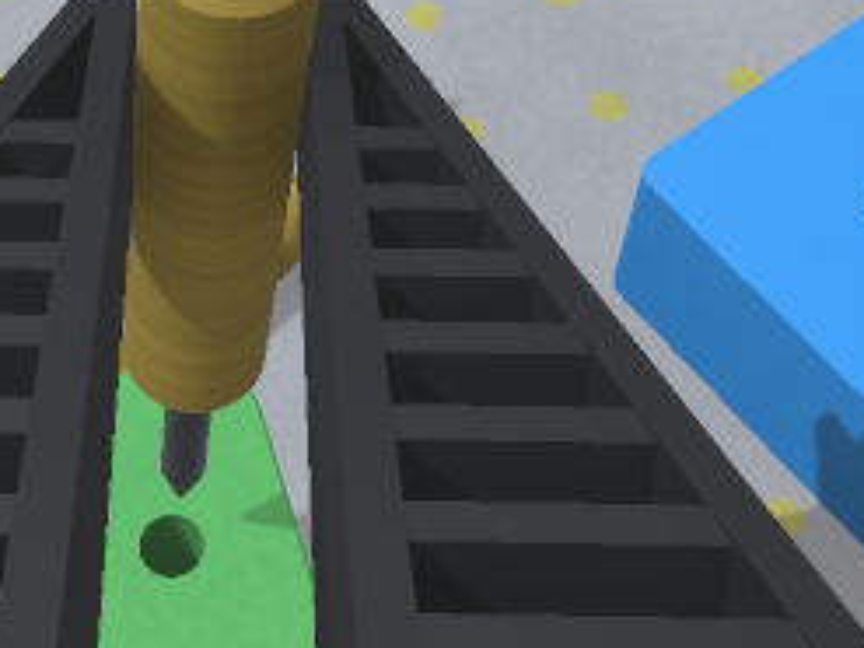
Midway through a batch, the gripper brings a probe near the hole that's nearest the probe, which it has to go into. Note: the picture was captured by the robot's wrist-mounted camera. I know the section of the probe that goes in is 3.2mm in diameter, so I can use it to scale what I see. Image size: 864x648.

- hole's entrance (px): (171, 545)
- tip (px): (180, 494)
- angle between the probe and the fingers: 64°
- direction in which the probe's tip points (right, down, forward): [-0.06, 0.67, 0.74]
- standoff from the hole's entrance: 6.1 mm
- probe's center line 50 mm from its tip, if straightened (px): (178, 70)
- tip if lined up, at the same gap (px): (171, 508)
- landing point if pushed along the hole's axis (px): (180, 532)

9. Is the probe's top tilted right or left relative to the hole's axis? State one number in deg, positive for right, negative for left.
2

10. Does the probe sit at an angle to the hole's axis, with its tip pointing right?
no

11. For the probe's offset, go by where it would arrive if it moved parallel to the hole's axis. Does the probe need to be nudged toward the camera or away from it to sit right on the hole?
Toward it

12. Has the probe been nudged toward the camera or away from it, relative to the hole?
Away from it

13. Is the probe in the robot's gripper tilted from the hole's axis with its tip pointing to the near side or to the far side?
far side

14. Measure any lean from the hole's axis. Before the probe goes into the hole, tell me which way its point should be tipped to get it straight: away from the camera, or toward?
Toward
